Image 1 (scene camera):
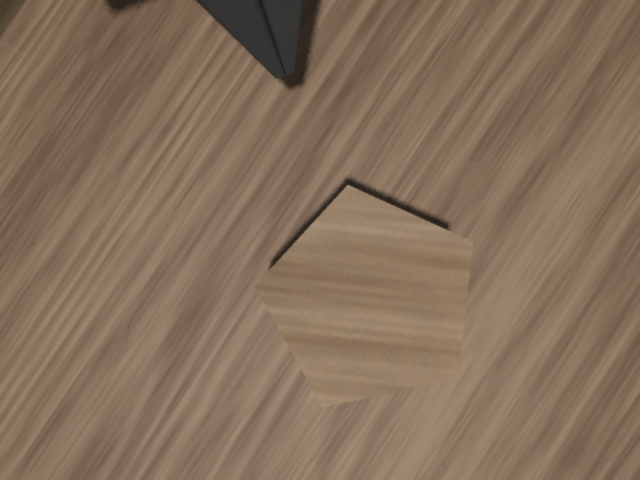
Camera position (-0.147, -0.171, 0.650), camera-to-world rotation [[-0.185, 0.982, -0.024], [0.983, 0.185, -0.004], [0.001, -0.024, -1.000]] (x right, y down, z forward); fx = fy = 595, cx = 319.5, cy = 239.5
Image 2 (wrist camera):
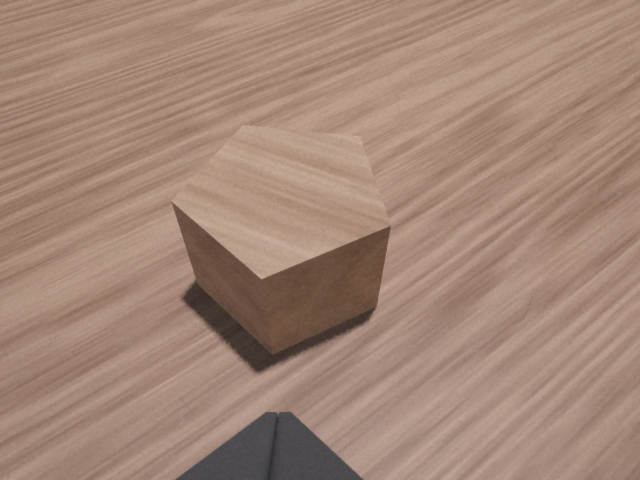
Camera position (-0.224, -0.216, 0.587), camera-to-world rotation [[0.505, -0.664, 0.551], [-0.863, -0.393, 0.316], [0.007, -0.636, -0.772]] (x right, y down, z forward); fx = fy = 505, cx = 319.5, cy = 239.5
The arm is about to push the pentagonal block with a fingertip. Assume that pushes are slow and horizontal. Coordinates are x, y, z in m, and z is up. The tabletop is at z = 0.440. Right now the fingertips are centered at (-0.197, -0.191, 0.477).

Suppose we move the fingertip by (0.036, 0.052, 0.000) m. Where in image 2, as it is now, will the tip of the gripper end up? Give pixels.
(197, 232)

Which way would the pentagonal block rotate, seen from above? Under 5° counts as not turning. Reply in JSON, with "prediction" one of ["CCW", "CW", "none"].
{"prediction": "CW"}

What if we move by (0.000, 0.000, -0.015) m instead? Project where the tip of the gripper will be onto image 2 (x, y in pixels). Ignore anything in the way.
(282, 461)

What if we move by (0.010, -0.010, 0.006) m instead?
(347, 411)

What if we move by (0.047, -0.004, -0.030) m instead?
(379, 345)

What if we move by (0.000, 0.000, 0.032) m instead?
(268, 376)

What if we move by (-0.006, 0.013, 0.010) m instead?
(205, 417)

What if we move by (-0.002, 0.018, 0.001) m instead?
(204, 406)

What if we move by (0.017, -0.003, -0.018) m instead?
(330, 409)
